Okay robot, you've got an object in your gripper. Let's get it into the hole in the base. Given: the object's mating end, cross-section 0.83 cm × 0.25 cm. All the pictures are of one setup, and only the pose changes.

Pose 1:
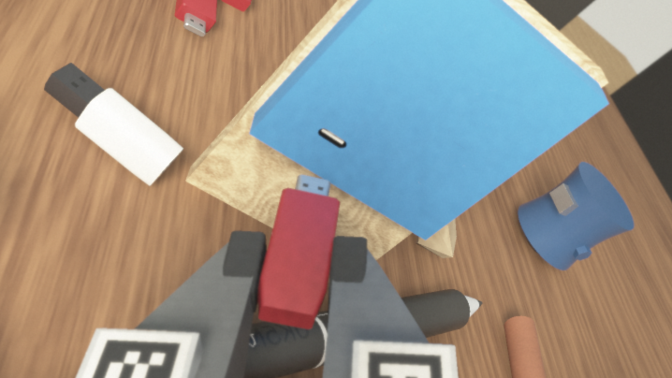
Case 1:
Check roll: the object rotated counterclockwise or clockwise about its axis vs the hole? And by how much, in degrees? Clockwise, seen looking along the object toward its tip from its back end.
counterclockwise, 26.5°
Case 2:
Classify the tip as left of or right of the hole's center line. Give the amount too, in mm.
left, 3 mm
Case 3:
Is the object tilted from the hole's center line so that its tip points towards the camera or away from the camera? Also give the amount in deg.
towards, 5.4°
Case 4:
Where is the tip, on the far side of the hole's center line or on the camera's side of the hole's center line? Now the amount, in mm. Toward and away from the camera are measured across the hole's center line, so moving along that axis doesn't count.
far side, 4 mm
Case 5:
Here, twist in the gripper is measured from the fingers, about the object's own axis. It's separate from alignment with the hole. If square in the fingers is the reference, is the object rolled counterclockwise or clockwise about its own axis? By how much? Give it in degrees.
clockwise, 10.4°

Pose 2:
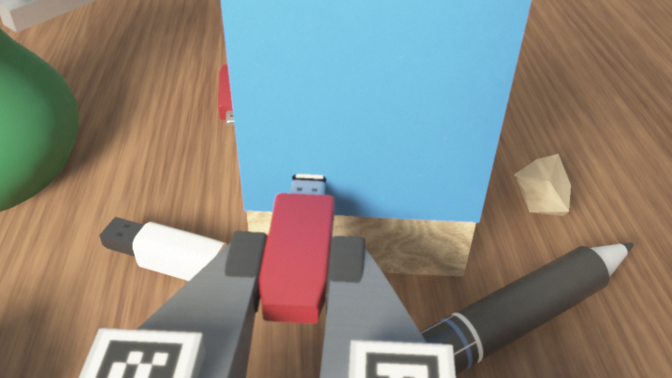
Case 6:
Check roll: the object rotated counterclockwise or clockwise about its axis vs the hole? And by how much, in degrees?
0.0°
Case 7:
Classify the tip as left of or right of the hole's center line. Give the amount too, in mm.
0 mm
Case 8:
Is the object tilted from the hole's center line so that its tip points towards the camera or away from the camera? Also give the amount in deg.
0.0°
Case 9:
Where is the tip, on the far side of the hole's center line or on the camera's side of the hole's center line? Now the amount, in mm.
0 mm
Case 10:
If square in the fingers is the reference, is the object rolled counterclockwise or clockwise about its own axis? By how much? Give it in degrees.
0.0°
